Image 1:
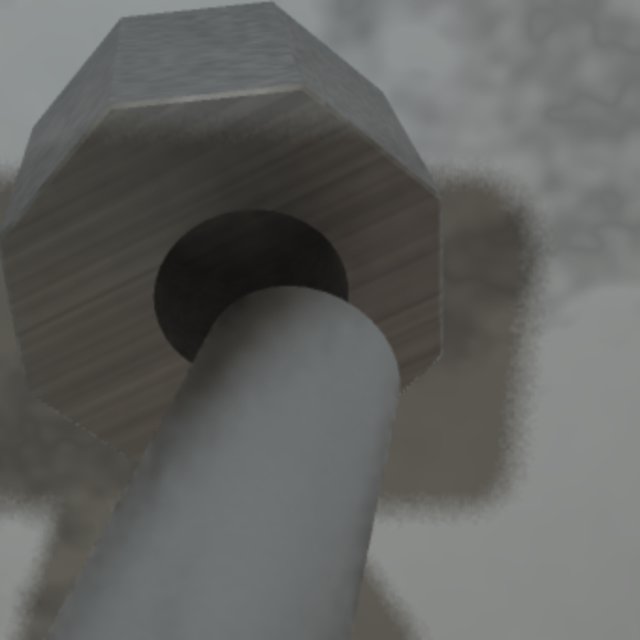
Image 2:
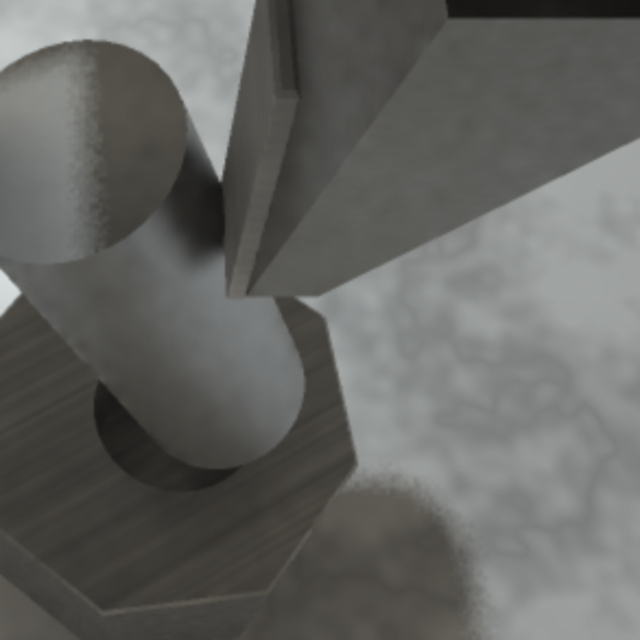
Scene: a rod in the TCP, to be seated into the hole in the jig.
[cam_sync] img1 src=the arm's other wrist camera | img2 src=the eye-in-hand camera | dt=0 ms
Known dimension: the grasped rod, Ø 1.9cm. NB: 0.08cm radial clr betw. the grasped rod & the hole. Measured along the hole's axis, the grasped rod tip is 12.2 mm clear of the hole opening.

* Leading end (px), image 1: (299, 374)
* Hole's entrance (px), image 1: (250, 297)
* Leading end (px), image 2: (219, 385)
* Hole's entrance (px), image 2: (178, 407)
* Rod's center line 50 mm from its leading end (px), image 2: (82, 176)
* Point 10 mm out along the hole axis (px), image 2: (183, 379)
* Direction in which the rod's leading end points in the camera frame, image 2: [0.30, 0.43, 0.85]
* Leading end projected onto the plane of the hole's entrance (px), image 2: (210, 419)
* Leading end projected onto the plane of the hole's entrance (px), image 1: (286, 310)
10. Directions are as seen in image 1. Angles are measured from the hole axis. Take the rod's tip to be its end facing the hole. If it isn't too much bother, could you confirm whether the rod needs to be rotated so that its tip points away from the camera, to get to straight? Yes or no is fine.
No
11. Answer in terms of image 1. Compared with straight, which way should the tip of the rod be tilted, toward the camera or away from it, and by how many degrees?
Toward the camera, 4°
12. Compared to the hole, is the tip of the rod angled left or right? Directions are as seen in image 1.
Right.
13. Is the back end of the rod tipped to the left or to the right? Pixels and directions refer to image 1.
left
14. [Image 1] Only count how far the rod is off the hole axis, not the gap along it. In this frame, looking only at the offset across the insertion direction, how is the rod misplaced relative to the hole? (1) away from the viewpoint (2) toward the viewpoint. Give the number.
1
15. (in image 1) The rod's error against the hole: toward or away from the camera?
Away
